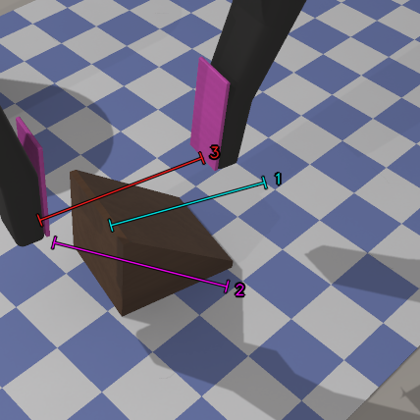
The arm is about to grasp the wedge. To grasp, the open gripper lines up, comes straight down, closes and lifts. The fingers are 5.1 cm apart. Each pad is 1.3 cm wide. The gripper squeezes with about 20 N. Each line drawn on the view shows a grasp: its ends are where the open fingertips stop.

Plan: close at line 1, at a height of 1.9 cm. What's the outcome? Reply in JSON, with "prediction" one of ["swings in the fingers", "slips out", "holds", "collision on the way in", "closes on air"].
{"prediction": "collision on the way in"}
